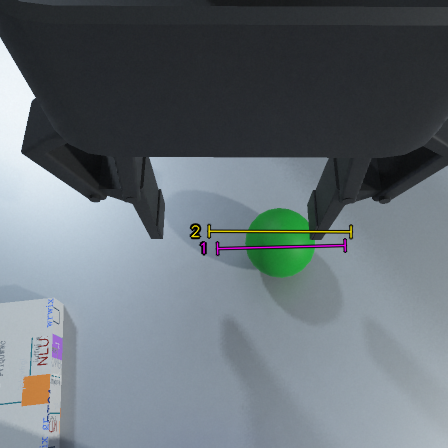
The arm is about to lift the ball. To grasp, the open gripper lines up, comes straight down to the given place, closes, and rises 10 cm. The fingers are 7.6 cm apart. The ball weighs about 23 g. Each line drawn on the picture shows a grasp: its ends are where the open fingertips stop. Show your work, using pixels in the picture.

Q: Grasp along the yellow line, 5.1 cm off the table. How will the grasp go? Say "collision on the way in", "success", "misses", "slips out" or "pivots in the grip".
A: Open fingertips: [209, 231] and [351, 231]
Way in: clear.
Between the pads: nothing. They close 1.0 cm short of it.
Answer: misses
